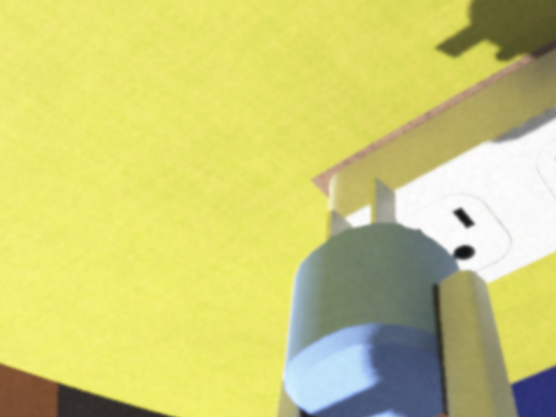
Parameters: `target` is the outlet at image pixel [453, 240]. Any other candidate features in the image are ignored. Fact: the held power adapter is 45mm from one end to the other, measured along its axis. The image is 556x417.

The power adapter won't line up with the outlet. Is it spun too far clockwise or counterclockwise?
It's spun 8° too far counterclockwise.
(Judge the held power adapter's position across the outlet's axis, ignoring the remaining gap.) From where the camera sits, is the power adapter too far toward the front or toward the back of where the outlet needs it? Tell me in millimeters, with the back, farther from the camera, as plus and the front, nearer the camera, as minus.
-29 mm
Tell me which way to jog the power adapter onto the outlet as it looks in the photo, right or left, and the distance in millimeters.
Right, 17 millimeters
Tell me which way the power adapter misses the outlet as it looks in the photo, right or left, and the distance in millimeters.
Left, 17 millimeters
